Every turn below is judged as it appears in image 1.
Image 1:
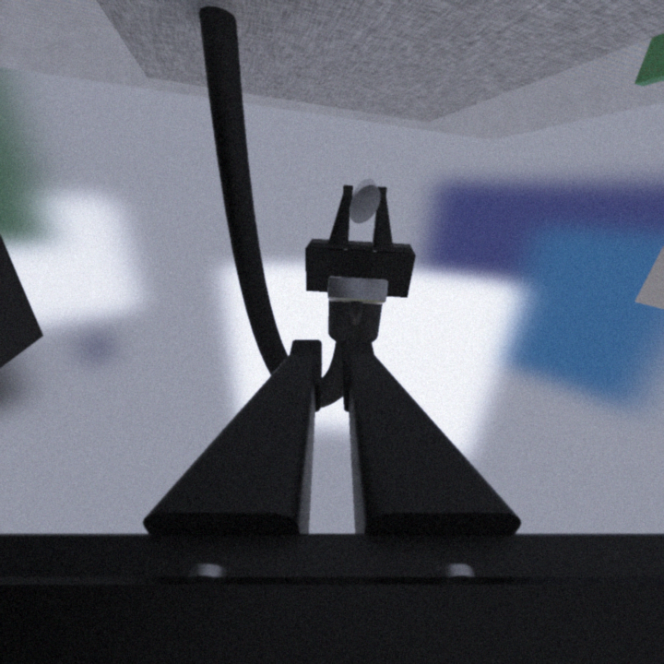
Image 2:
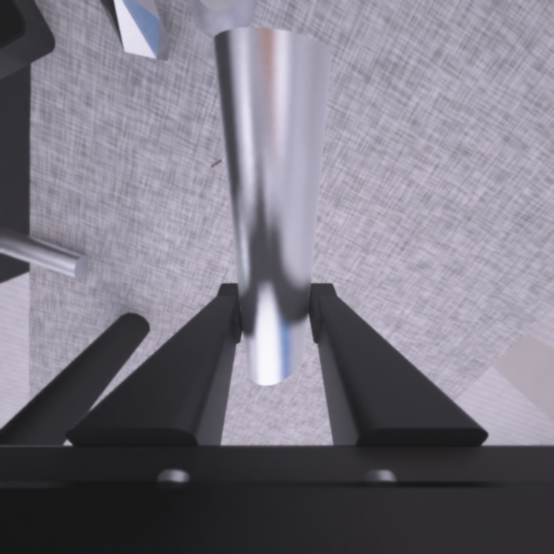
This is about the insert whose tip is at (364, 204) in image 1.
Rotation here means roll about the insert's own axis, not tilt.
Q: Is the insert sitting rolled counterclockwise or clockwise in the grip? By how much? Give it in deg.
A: 30° clockwise
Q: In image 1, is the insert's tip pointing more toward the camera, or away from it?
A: Toward
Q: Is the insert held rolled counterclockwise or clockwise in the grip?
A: Clockwise
